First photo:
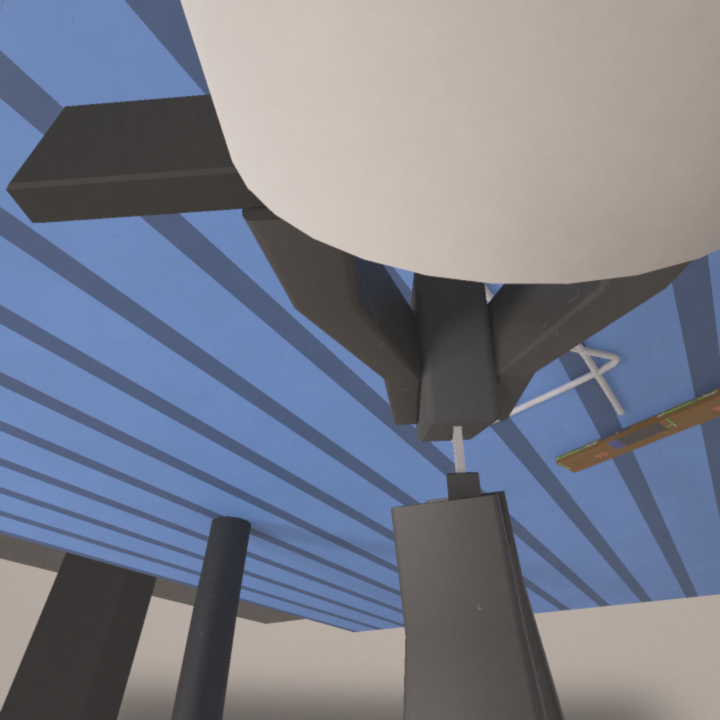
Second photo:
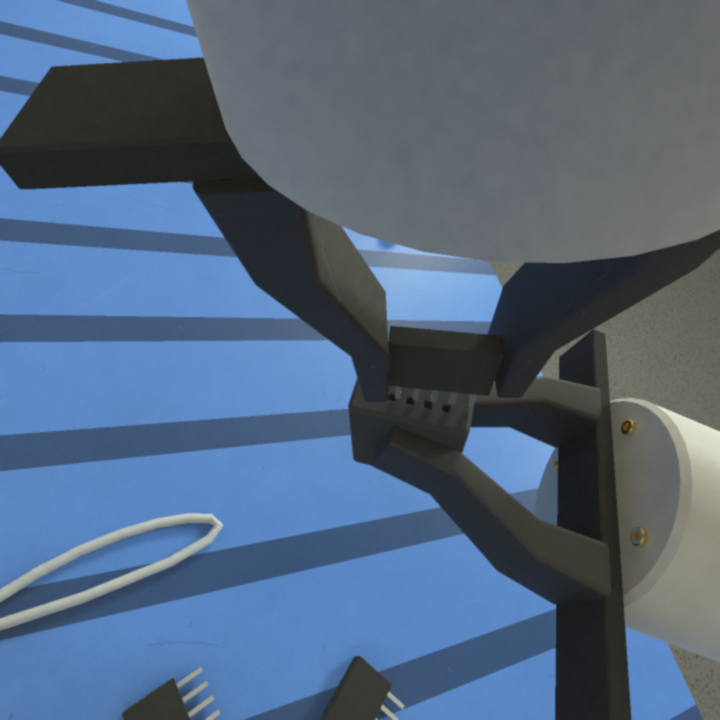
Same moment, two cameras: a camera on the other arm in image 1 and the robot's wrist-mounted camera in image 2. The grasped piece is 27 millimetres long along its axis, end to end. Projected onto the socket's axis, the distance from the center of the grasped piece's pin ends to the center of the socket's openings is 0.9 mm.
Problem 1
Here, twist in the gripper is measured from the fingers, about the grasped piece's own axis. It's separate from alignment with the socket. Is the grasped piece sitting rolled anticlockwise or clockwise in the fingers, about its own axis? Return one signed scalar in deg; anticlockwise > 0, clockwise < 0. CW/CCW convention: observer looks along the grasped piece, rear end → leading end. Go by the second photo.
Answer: -8

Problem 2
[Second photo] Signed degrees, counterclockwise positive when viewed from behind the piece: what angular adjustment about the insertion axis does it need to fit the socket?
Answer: -7

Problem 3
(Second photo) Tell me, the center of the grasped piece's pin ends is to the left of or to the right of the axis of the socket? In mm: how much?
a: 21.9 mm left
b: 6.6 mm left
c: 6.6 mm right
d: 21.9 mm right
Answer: c
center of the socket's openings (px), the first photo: (457, 432)
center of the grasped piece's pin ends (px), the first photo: (456, 433)
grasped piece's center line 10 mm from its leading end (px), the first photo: (461, 479)
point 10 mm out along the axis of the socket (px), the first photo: (461, 476)
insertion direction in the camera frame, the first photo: [-0.04, -0.96, 0.29]
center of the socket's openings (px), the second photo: (409, 400)
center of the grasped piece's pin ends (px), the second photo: (433, 400)
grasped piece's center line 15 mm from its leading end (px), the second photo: (439, 368)
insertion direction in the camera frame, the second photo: [0.03, 0.60, 0.80]
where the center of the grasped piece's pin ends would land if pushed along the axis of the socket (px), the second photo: (433, 401)
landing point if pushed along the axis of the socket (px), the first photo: (456, 429)
